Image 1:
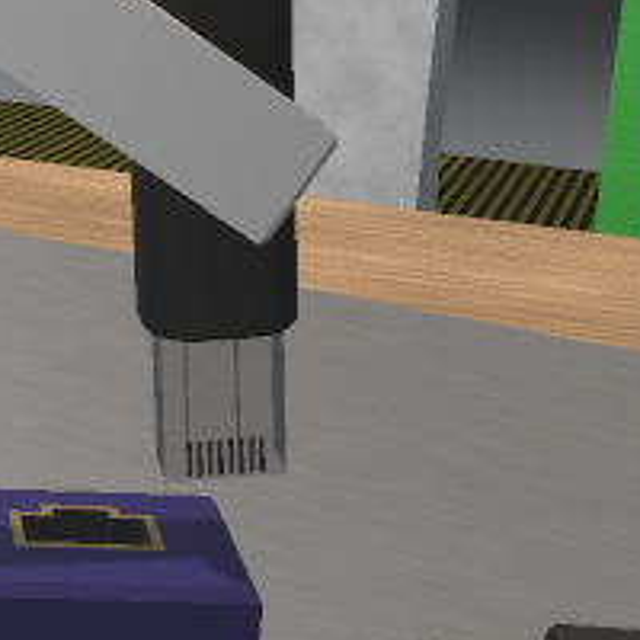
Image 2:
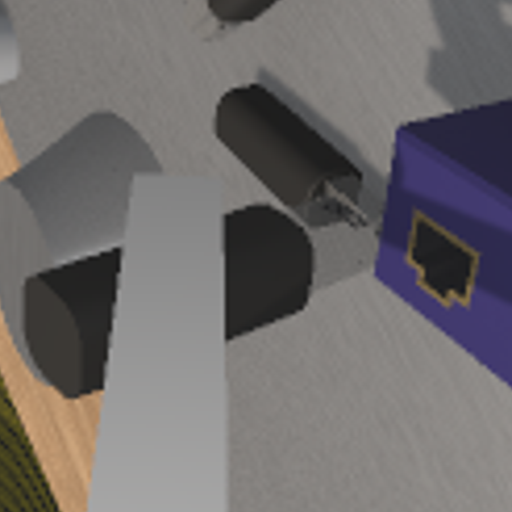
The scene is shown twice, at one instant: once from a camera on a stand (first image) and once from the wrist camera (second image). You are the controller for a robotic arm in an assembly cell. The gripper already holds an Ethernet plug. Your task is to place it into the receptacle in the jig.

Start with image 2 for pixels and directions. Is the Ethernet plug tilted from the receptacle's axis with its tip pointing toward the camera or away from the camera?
Away

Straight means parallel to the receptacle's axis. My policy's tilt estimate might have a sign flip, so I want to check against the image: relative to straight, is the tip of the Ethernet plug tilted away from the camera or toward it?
The tip is tilted away from the camera.

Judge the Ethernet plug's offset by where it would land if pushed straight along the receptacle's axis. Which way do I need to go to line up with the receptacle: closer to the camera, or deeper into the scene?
Closer to the camera.

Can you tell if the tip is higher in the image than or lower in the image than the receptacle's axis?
Higher

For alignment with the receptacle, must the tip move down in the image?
Yes

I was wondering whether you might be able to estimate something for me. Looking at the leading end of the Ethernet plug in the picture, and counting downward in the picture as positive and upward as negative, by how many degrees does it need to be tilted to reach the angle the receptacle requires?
+3°

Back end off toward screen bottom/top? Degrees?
Toward screen bottom, 3°
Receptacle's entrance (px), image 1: (85, 530)
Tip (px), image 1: (220, 466)
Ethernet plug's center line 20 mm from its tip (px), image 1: (214, 267)
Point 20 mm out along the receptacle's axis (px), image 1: (100, 330)
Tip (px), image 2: (353, 230)
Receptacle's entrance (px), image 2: (441, 257)
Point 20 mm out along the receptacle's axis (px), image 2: (335, 293)
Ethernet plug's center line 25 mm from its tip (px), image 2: (225, 276)
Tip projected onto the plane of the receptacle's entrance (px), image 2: (387, 219)
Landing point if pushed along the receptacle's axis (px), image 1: (214, 533)
